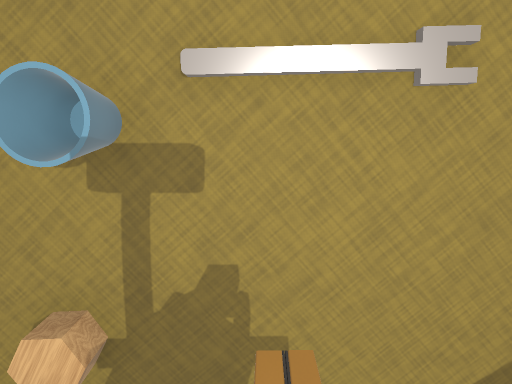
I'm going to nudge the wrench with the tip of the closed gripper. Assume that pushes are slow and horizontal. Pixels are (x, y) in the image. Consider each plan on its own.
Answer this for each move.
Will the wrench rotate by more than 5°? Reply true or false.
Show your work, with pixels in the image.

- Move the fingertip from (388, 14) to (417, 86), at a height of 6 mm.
Center of mass: (341, 59)
Looking along the push, its line passes 44 mm left of the center of mass.
Pushing on the left turns it clockwise.
Answer: true

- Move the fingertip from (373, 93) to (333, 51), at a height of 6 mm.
Center of mass: (341, 59)
Looking along the push, its line passes 1 mm left of the center of mass.
That leaves almost no lever to turn it.
Answer: false

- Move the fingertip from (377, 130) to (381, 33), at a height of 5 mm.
Center of mass: (341, 59)
Looking along the push, its line passes 29 mm right of the center of mass.
Pushing on the right turns it counterclockwise.
Answer: true

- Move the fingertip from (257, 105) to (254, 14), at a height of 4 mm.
Center of mass: (341, 59)
Looking along the push, its line passes 65 mm left of the center of mass.
Pushing on the left turns it clockwise.
Answer: true

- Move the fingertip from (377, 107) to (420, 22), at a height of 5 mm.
Center of mass: (341, 59)
Looking along the push, its line passes 42 mm right of the center of mass.
Pushing on the right turns it counterclockwise.
Answer: true

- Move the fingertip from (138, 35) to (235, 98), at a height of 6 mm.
Center of mass: (341, 59)
Looking along the push, its line passes 68 mm right of the center of mass.
Pushing on the right turns it counterclockwise.
Answer: true

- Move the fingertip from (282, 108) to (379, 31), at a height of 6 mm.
Center of mass: (341, 59)
Looking along the push, its line passes 1 mm right of the center of mass.
That leaves almost no lever to turn it.
Answer: false

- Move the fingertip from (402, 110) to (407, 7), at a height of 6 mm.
Center of mass: (341, 59)
Looking along the push, its line passes 48 mm right of the center of mass.
Pushing on the right turns it counterclockwise.
Answer: true
